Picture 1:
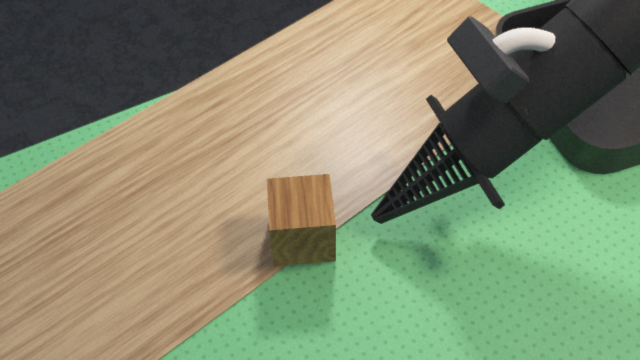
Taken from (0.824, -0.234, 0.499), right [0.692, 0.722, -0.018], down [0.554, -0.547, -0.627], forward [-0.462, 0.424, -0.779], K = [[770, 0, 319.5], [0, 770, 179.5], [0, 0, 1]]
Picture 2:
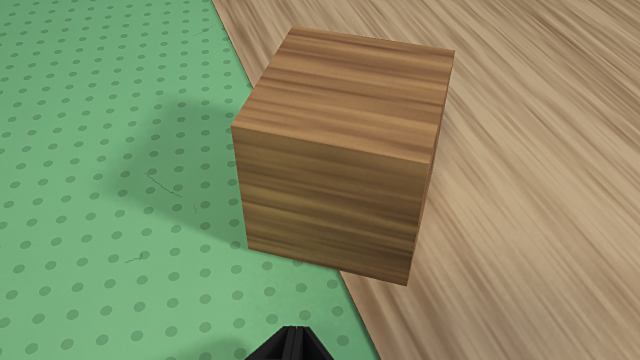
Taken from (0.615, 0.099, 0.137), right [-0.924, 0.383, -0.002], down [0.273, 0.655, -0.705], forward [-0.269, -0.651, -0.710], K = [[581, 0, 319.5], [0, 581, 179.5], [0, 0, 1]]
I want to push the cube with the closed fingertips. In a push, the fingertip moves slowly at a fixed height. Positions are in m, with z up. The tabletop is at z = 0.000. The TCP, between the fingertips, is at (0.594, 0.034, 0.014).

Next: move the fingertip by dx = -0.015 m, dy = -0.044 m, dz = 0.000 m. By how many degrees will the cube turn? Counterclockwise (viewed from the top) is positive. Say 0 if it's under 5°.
-17
